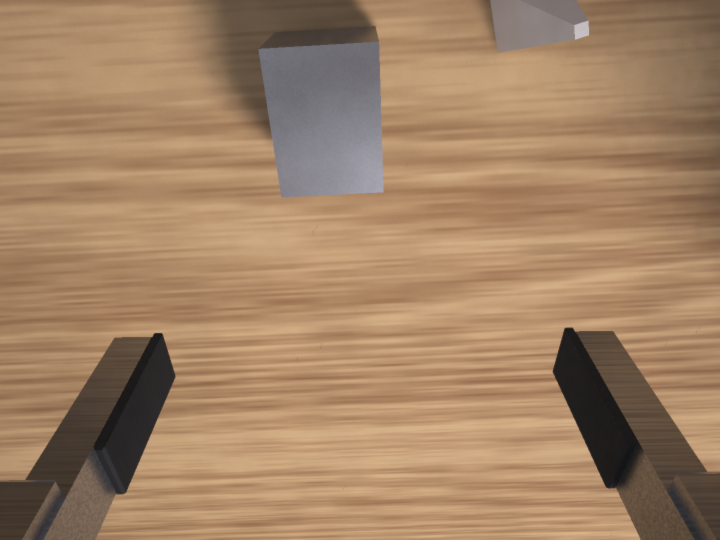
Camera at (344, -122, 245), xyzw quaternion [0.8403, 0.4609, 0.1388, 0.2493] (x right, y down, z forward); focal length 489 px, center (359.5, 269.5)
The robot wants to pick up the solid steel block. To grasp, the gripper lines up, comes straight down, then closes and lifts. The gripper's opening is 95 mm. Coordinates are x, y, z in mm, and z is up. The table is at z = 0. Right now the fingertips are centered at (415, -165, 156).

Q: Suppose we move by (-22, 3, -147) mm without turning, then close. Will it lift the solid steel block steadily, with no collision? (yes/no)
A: yes

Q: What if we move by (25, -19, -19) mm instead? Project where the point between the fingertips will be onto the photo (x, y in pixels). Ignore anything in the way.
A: (354, 384)

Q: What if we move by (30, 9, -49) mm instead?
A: (428, 298)

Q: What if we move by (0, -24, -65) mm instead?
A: (307, 256)

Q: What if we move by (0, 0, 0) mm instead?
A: (363, 351)
